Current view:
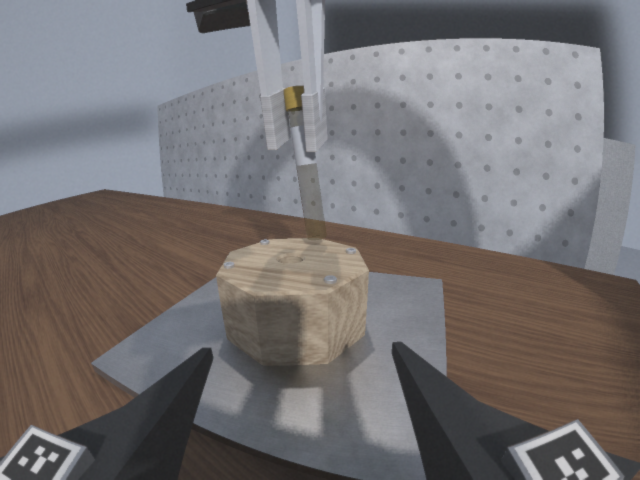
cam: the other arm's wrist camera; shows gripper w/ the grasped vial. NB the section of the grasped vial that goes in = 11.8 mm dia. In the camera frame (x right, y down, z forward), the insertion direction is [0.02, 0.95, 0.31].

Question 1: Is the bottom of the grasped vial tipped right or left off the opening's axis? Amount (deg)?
Right, 7°
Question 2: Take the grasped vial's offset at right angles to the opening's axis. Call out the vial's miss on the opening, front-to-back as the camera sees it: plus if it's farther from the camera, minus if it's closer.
+18 mm
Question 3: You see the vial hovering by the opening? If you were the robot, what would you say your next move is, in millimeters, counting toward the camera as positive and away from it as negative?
+18 mm
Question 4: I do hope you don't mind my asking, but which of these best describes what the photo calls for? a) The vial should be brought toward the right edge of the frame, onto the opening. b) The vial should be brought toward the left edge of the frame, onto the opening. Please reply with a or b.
b
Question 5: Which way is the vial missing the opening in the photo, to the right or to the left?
It's missing it to the right.
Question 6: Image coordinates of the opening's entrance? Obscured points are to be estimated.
[290, 258]
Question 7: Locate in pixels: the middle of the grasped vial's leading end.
[316, 237]
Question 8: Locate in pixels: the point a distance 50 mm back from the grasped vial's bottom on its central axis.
[304, 153]
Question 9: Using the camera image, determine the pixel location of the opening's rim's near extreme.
[290, 262]
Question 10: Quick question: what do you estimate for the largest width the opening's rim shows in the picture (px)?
24 px
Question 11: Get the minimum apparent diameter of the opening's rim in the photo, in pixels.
9 px
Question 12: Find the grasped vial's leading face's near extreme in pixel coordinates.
[317, 240]
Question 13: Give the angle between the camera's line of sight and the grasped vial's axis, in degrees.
75°
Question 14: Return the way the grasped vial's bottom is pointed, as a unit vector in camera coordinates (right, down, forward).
[0.14, 0.95, 0.26]
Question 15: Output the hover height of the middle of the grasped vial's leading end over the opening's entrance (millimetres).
5 mm
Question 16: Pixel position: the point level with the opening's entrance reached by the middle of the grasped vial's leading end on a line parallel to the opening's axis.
[317, 246]
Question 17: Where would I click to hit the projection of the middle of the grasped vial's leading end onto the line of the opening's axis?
[290, 248]
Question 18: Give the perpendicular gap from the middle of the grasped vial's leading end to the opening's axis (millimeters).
24 mm
